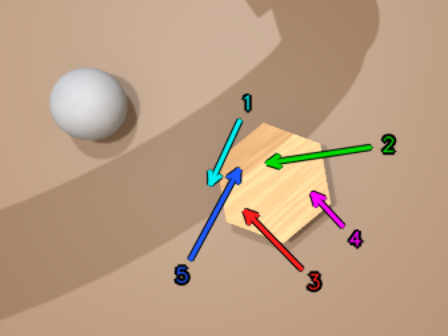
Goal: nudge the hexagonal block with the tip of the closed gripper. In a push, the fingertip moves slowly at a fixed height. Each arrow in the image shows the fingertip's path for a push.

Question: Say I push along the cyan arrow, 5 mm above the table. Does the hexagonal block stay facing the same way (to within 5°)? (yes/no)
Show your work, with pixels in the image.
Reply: The push goes from (239, 120) to (210, 183).
In the image, it goes mostly down.
The center of mass is at (274, 182).
The push's line passes left of the center of mass.
Pushing down, left of the center of mass, turns it counterclockwise.
Answer: no
